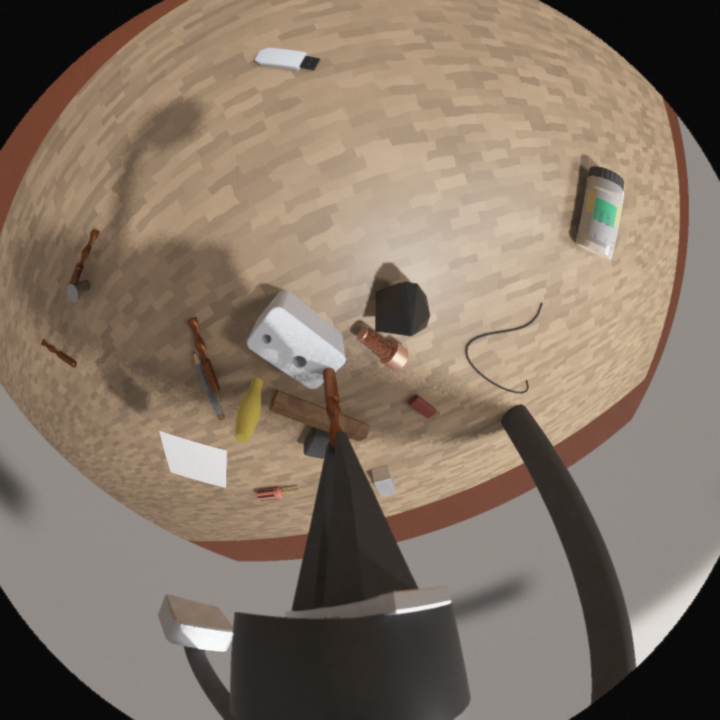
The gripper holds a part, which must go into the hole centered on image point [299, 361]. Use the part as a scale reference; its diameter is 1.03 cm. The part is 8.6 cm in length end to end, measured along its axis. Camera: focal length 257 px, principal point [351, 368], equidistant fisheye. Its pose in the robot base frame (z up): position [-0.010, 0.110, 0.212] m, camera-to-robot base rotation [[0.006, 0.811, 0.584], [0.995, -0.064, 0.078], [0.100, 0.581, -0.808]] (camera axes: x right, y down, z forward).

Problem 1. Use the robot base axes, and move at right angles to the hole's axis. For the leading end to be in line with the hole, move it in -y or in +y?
-y
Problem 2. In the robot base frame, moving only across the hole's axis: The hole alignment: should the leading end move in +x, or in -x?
-x
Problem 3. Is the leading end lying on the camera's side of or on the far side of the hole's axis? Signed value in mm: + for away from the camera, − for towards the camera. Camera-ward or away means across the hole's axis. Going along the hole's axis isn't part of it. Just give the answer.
9
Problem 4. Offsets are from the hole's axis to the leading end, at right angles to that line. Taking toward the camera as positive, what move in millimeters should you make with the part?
9 mm
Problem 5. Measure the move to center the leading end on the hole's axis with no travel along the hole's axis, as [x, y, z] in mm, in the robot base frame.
[-11.5, -23.2, 0.0]
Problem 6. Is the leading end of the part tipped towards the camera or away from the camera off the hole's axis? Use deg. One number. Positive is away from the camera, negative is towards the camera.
3
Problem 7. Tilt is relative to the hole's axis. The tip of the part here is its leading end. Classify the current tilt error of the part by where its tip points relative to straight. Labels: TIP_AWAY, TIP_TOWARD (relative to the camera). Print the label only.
TIP_AWAY
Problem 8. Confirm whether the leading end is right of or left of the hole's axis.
Right
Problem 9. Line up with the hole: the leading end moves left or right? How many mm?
24 mm left
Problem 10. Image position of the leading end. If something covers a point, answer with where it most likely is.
[328, 371]
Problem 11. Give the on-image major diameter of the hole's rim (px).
14
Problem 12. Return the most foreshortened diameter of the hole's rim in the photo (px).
12
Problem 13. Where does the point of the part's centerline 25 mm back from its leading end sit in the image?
[331, 390]
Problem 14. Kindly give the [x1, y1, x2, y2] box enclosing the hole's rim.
[292, 355, 306, 367]
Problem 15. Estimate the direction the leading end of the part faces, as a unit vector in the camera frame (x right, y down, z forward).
[-0.14, -0.55, 0.83]
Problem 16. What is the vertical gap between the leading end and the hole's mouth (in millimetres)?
0
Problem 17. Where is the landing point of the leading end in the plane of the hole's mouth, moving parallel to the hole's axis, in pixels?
[328, 371]
